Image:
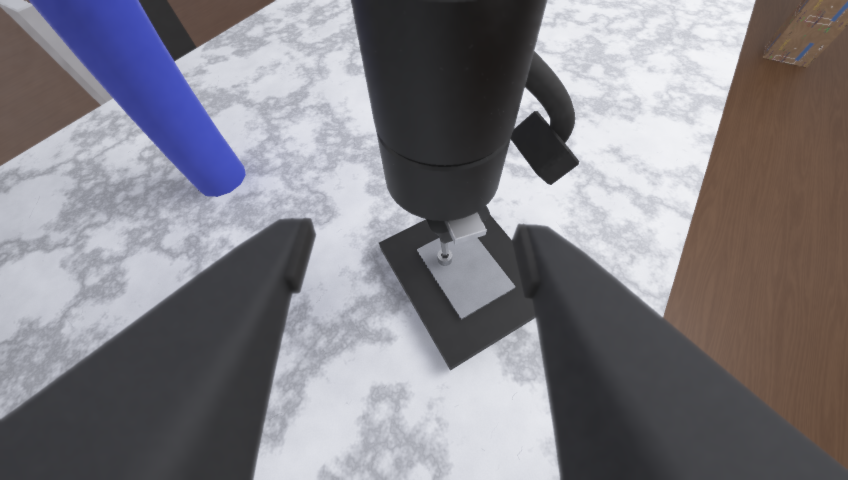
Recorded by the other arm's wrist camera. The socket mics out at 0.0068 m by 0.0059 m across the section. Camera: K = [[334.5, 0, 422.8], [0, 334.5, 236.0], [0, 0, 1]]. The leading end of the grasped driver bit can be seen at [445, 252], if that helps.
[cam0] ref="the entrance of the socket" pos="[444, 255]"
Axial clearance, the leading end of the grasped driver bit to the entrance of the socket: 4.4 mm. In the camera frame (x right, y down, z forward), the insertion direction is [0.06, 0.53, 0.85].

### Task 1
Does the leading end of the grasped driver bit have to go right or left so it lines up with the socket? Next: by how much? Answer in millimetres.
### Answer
0.5 mm left
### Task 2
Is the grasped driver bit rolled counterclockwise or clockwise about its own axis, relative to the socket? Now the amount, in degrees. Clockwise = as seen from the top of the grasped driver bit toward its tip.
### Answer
Can't tell exactly from this view: probably between 42 degrees clockwise and 4 degrees clockwise. A closer look or another angle would help.
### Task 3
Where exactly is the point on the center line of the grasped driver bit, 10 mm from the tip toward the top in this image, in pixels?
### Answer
[444, 245]
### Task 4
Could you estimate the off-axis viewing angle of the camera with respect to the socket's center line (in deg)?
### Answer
29
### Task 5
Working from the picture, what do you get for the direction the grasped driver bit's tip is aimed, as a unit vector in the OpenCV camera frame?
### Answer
[0.14, 0.56, 0.82]
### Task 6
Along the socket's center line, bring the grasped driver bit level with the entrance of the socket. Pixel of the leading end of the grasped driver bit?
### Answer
[445, 254]
